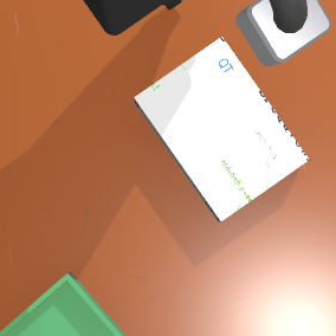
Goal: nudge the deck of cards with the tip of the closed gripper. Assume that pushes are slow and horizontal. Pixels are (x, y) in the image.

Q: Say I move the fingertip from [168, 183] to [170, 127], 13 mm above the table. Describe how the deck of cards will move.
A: It slides, and turns clockwise by about 20° (seen from above).
